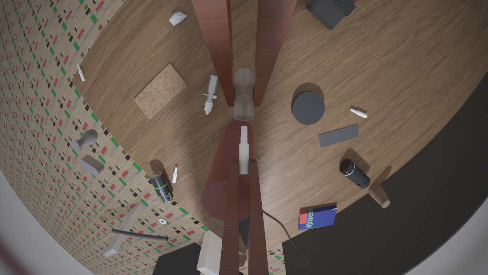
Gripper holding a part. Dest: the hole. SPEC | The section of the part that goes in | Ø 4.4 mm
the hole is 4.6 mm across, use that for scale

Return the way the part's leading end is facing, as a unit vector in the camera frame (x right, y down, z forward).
[0.00, -0.98, 0.21]
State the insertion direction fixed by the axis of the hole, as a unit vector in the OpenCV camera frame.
[0.00, -0.98, 0.21]
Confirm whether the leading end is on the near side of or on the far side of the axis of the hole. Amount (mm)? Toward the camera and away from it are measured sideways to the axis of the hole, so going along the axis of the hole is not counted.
Unclear from this view: somewhere between 7.0 mm to the near side and 4.0 mm to the far side. A closer look or another angle would help.
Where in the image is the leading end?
x=244, y=126
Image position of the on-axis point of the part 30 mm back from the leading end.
x=243, y=170
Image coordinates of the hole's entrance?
x=244, y=118
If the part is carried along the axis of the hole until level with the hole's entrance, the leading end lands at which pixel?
x=244, y=117
